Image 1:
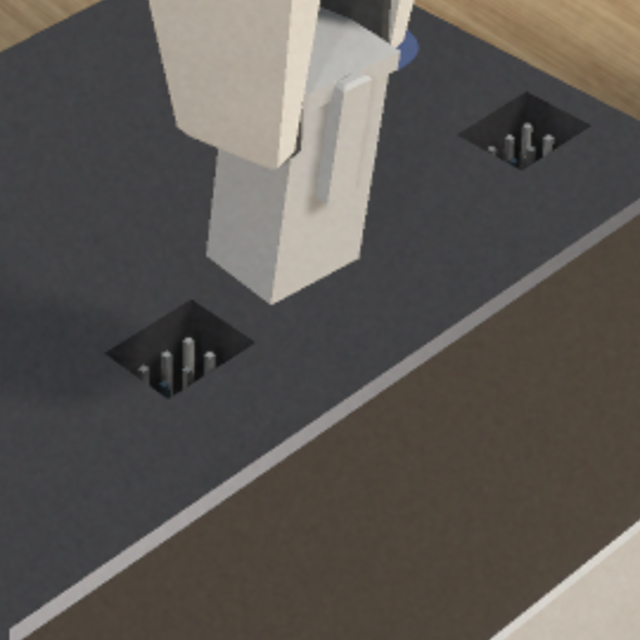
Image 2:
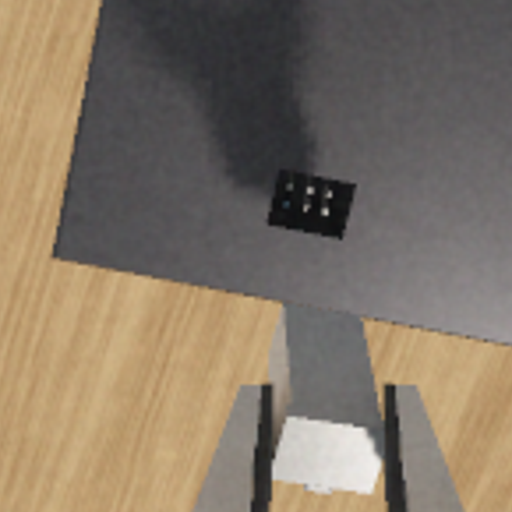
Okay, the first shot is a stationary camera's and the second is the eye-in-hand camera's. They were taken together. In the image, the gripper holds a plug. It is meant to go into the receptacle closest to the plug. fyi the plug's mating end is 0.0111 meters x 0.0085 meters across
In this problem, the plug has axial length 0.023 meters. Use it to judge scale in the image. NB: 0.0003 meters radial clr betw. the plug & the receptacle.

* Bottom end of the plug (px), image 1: [282, 259]
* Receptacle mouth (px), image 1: [180, 347]
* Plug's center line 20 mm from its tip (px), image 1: [306, 80]
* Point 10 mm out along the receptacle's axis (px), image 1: [178, 268]
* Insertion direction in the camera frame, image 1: [0.04, 0.81, 0.59]
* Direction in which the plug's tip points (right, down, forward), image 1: [-0.06, 0.81, 0.59]
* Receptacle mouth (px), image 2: [311, 204]
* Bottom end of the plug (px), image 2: [314, 333]
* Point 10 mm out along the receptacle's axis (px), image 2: [312, 235]
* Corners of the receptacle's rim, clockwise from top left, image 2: [279, 168], [356, 184], [342, 239], [265, 224]
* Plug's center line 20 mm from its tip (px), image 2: [327, 436]
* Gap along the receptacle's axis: 16 mm
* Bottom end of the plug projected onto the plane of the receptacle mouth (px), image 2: [311, 275]
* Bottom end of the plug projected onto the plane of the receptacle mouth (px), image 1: [281, 391]
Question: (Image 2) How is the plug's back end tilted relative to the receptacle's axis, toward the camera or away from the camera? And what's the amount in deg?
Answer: Away, 5 degrees
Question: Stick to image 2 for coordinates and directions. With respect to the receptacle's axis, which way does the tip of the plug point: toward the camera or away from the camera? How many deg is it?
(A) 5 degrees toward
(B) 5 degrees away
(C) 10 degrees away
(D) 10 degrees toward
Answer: A
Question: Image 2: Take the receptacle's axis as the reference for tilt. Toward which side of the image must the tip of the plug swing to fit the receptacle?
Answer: Right
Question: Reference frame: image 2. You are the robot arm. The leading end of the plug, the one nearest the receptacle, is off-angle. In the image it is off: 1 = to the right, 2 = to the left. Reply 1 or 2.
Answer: 2
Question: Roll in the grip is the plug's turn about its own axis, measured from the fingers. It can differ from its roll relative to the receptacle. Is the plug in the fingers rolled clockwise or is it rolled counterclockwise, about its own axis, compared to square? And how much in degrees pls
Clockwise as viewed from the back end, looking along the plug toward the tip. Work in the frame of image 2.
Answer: Clockwise, 15 degrees
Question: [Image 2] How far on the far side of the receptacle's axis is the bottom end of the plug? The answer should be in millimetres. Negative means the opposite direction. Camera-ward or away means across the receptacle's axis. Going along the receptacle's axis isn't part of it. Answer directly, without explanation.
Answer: 11
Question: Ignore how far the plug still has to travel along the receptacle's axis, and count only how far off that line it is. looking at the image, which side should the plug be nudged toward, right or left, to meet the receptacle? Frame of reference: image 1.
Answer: left
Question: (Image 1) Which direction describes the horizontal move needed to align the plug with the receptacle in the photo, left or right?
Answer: Left
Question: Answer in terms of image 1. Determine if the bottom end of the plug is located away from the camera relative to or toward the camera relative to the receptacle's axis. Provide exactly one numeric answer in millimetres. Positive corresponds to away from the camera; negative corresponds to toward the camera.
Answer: -6
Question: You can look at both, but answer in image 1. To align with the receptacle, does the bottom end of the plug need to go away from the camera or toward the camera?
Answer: Away
